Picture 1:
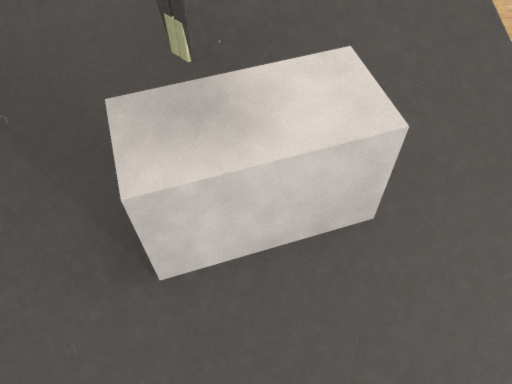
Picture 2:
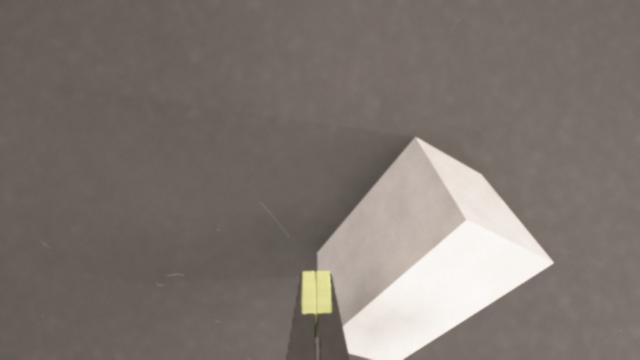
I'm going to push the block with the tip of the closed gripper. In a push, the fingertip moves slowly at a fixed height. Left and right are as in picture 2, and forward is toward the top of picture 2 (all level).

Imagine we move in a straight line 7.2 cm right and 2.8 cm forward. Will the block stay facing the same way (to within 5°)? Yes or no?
No

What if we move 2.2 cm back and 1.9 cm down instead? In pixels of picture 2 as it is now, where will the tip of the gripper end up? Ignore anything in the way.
[315, 278]
